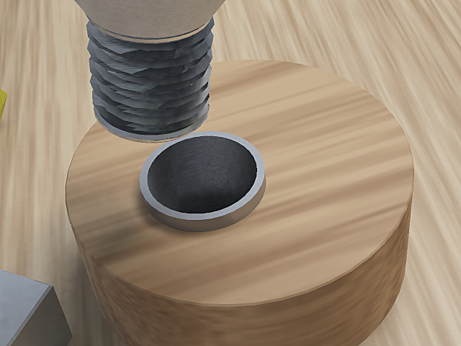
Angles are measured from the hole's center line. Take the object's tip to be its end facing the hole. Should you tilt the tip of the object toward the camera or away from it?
away
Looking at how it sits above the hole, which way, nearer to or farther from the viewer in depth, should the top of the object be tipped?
Toward the viewer
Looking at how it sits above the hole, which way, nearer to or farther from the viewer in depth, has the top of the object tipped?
Away from the viewer
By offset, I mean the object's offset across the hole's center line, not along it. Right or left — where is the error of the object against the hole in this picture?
Left
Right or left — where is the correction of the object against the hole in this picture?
Right
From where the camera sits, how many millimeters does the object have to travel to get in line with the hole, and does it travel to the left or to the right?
9 mm, to the right
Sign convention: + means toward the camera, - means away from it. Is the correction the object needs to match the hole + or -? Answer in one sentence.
The correction is -.
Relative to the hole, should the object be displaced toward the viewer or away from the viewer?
Away from the viewer
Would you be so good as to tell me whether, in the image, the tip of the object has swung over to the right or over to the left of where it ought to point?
It has swung 9° over to the left.
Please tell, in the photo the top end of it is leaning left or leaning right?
right
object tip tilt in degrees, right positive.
-9
